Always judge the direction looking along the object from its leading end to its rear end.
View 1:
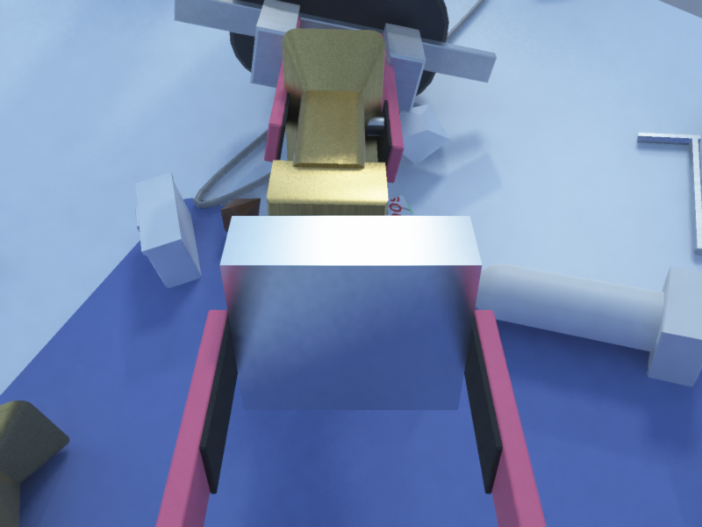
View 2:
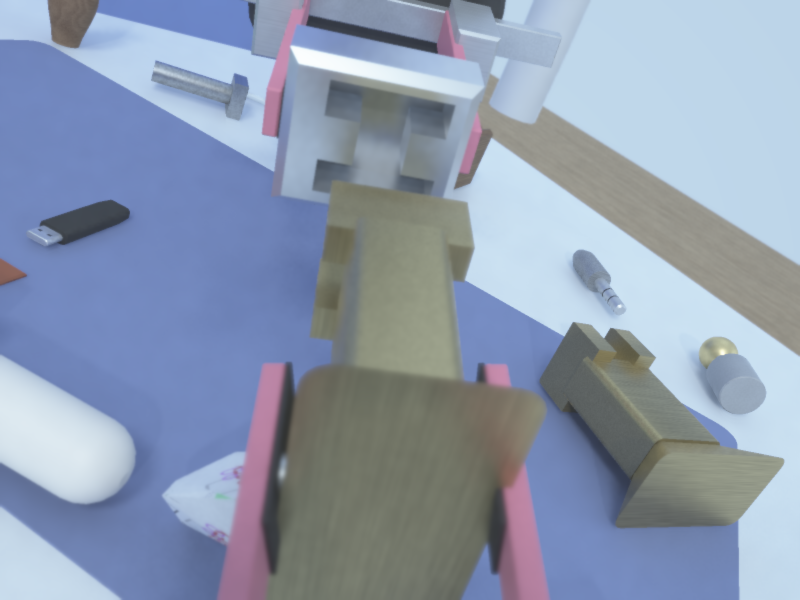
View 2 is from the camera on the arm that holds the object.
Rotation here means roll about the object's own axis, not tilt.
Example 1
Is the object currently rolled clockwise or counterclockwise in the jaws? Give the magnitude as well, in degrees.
Counterclockwise, 10°

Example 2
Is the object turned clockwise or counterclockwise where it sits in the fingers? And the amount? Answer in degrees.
Counterclockwise, 10°
